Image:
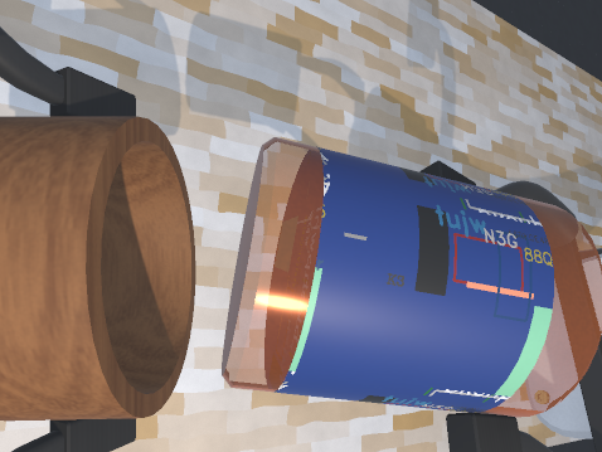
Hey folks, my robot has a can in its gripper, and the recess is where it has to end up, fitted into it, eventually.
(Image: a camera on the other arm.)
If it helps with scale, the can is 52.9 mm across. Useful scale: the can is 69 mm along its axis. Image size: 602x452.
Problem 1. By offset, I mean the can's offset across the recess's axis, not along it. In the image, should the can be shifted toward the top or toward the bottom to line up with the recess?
Toward the bottom
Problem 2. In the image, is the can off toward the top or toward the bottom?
Top
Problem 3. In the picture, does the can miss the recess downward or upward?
It misses upward in the picture.
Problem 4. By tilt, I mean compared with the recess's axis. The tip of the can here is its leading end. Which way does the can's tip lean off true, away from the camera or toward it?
Toward
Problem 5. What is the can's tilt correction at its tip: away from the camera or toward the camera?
The tip needs 11° away from the camera.
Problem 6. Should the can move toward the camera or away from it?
away
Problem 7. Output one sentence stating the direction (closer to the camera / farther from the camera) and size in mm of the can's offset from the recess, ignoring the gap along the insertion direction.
The can is 7.2 mm closer to the camera.
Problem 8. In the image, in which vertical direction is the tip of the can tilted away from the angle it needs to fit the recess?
Up
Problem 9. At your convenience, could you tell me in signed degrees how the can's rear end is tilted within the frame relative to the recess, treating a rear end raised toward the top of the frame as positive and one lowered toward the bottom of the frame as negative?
-10°
